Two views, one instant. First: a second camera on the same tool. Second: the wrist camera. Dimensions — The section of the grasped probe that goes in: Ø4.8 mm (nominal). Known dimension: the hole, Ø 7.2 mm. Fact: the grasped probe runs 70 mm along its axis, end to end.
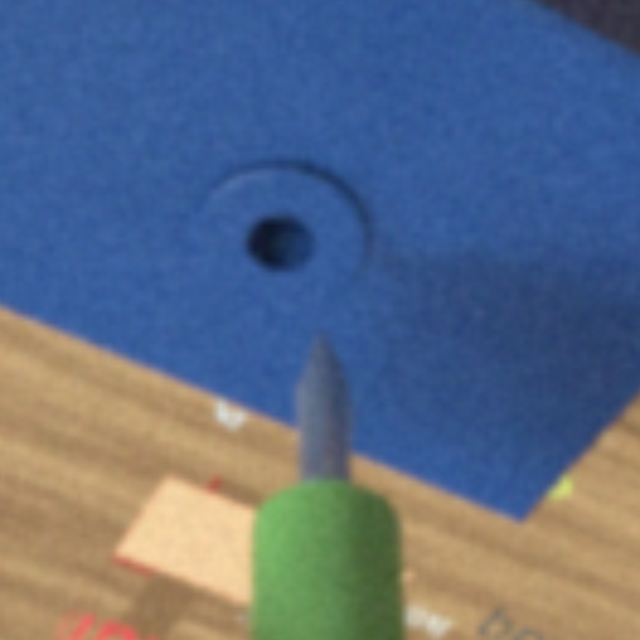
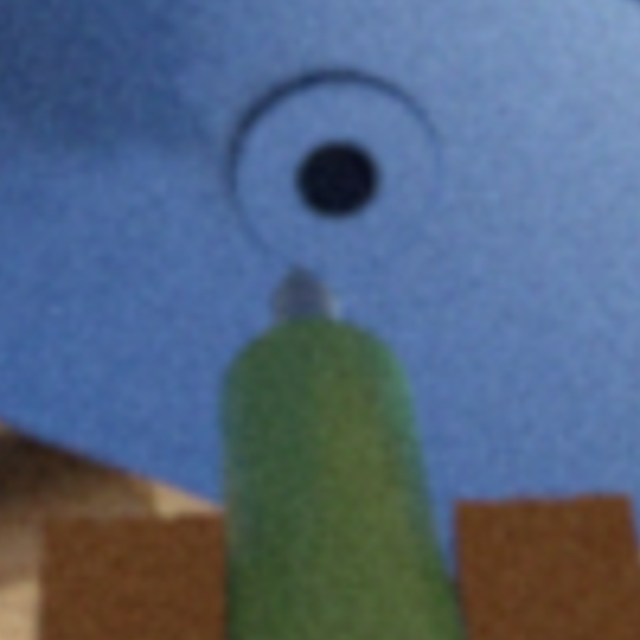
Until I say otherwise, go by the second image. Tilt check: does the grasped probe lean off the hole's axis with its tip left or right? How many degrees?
right, 2°
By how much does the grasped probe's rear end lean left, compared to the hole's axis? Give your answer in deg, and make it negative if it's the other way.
2
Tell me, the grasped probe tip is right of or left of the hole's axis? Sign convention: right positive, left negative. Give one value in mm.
-4.6
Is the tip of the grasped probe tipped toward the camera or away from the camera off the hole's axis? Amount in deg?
away, 4°
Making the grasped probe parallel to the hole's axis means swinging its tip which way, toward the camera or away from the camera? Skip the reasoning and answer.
toward
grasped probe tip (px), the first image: [323, 333]
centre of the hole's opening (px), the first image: [281, 243]
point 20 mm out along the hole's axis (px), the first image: [272, 379]
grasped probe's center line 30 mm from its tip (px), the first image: [327, 581]
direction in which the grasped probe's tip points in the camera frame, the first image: [-0.03, -0.80, 0.60]
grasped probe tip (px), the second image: [297, 267]
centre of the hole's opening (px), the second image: [338, 179]
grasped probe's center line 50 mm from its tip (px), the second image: [338, 595]
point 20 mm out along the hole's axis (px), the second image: [365, 289]
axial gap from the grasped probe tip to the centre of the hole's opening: 14.2 mm
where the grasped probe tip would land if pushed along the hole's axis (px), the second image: [282, 191]
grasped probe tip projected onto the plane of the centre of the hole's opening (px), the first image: [326, 239]
